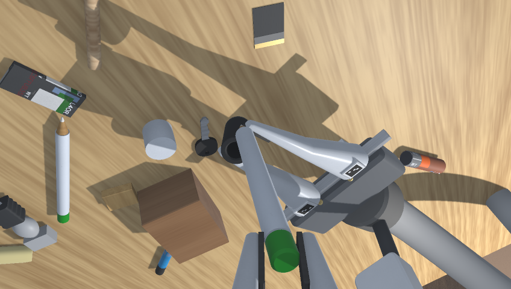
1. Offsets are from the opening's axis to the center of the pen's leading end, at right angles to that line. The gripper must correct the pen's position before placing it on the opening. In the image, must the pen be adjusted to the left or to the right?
To the left

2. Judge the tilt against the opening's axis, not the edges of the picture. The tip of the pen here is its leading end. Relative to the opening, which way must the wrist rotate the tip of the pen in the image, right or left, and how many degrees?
Right, 9.0 degrees

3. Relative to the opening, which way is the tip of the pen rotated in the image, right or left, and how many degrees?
Left, 9.0 degrees

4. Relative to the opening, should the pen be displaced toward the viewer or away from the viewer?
Away from the viewer

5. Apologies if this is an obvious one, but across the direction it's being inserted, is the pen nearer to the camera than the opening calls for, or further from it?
nearer

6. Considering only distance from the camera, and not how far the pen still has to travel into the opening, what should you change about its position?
Move it farther from the camera
